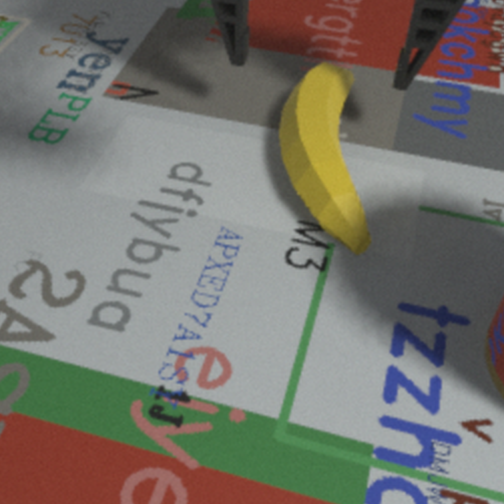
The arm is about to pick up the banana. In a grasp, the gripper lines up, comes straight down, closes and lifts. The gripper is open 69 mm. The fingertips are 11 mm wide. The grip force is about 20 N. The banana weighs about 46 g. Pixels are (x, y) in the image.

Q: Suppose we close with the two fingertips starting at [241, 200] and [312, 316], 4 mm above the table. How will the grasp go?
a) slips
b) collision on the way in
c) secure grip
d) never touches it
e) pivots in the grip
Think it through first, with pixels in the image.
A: Way in: clear.
Between the pads: nothing. They close 16 mm to the side of it.
Answer: d
